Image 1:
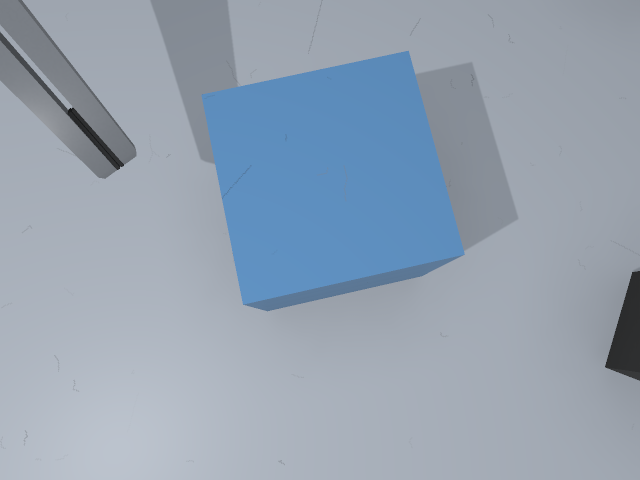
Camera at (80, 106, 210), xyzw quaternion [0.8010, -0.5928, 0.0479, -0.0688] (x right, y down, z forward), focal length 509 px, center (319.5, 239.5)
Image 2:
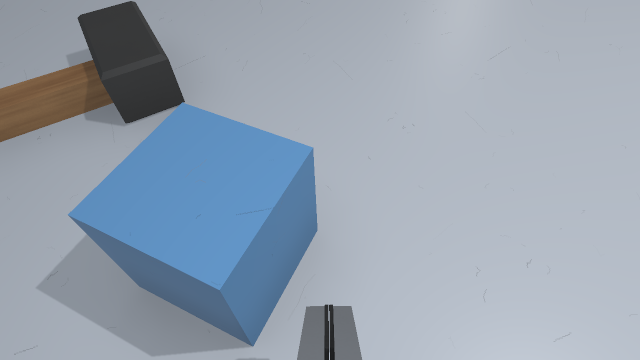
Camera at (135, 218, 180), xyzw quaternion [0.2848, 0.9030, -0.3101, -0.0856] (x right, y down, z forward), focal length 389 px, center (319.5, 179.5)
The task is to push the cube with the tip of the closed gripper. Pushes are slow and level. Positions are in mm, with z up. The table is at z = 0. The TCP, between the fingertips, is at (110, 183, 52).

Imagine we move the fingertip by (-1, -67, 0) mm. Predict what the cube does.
It slides, and turns counterclockwise by about 20° (seen from above).

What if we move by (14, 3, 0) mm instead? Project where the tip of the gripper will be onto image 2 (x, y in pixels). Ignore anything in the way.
(297, 347)

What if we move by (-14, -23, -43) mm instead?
(325, 287)

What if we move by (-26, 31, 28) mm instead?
(485, 317)

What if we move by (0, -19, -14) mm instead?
(299, 286)

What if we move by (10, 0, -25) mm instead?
(306, 352)

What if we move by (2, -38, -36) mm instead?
(275, 274)
